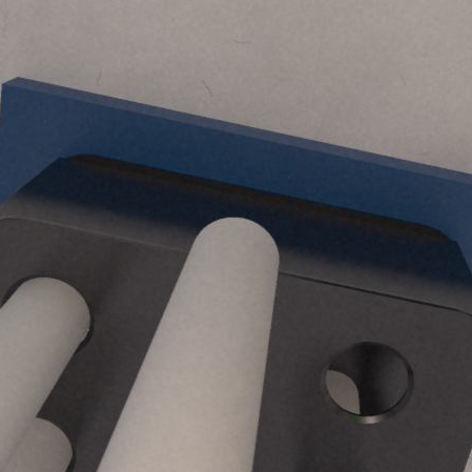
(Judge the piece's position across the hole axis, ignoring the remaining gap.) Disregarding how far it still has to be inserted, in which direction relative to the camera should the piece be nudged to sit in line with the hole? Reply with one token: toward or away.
away
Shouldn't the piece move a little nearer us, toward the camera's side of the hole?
No
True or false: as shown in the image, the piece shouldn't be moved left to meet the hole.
True
